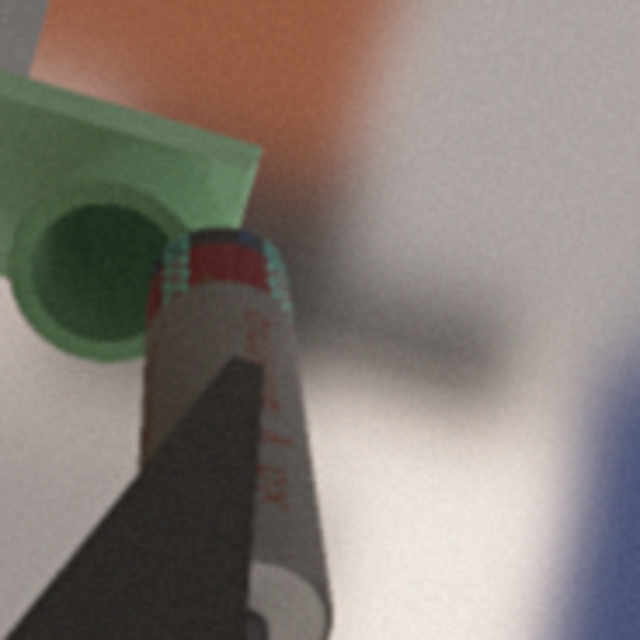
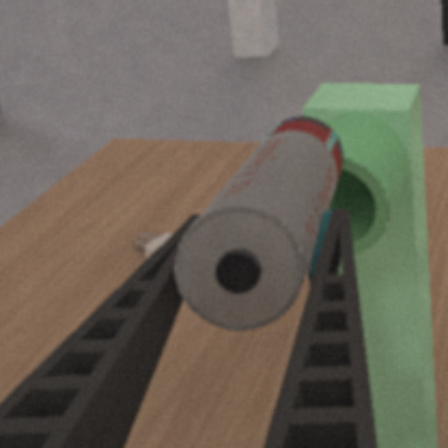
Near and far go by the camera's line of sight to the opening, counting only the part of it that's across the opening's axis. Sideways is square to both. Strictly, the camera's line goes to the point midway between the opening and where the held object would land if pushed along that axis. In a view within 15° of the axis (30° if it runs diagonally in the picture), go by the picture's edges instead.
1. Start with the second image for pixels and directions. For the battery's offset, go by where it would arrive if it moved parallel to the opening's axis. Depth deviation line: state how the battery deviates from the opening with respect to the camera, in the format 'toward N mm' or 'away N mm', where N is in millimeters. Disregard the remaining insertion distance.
toward 12.0 mm

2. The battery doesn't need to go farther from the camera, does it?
Yes, it does.

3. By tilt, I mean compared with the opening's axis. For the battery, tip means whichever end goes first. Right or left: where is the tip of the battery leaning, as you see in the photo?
left

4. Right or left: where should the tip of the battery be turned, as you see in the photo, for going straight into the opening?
right

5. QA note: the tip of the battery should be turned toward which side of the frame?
Right

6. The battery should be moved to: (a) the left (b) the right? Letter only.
b

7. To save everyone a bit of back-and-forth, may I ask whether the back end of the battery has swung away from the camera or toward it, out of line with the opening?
Toward
